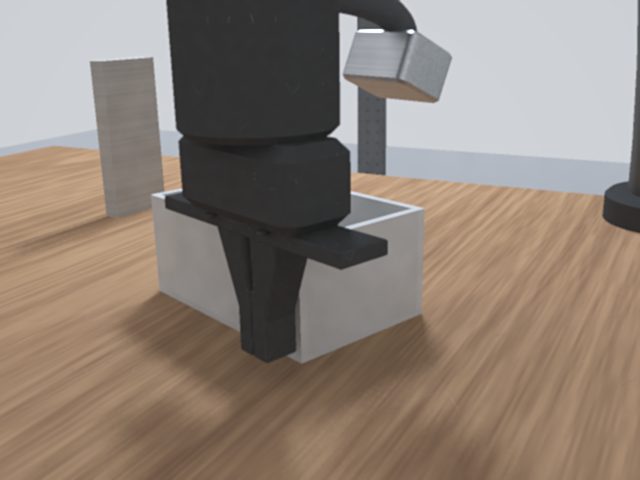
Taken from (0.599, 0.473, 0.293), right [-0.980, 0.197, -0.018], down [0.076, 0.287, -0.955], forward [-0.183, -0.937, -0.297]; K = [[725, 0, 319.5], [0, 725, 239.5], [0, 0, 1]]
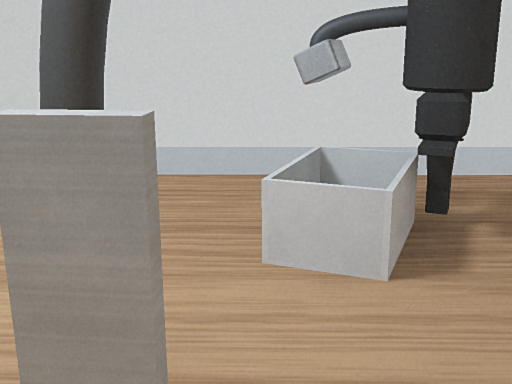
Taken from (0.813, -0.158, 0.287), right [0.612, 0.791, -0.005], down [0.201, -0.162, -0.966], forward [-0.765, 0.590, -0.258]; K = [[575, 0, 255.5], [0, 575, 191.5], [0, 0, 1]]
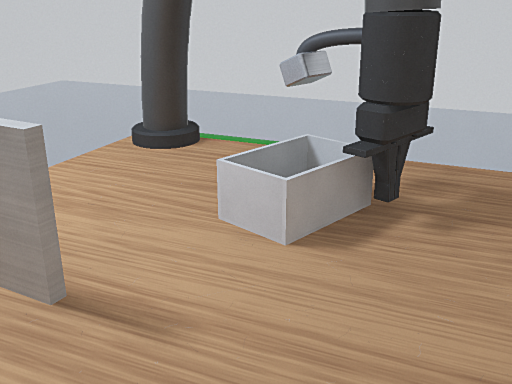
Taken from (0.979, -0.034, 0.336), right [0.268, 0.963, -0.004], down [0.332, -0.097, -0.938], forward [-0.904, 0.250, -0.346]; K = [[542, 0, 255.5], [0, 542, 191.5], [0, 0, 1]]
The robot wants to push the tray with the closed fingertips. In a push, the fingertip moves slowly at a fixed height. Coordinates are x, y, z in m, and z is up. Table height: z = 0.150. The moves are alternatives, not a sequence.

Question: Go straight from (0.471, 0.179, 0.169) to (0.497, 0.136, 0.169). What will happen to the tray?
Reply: It slides, and turns counterclockwise by about 15° (seen from above).

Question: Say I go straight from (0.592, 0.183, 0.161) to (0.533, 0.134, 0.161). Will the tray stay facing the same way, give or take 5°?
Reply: No.

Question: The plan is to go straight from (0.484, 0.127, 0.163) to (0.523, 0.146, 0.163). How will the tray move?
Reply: It slides, and turns clockwise by about 20° (seen from above).

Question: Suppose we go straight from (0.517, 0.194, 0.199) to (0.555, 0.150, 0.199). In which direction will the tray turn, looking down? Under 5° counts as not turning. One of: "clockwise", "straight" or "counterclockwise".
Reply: clockwise

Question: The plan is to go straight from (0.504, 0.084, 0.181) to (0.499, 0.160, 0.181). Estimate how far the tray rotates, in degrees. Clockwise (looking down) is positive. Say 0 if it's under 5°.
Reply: 14

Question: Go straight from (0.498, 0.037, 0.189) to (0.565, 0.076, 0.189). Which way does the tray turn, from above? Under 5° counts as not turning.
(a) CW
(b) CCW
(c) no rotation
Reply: b

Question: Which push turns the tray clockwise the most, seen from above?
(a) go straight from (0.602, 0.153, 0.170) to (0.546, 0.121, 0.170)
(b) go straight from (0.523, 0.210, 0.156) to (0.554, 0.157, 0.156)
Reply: (b)
